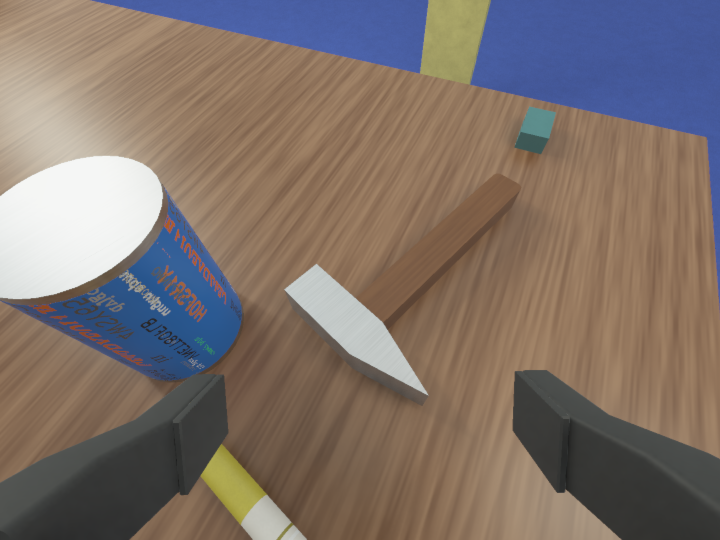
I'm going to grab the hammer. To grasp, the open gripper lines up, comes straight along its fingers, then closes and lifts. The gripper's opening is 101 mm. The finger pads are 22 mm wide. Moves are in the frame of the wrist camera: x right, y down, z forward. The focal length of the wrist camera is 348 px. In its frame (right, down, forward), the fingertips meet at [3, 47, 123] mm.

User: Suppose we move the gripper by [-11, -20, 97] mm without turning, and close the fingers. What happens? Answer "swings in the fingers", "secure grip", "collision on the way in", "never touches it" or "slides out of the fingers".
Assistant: slides out of the fingers

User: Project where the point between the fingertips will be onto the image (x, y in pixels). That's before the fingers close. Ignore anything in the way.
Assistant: [347, 312]

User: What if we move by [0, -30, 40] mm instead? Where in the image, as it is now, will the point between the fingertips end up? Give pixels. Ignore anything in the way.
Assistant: [366, 306]

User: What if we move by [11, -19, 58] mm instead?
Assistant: [386, 322]
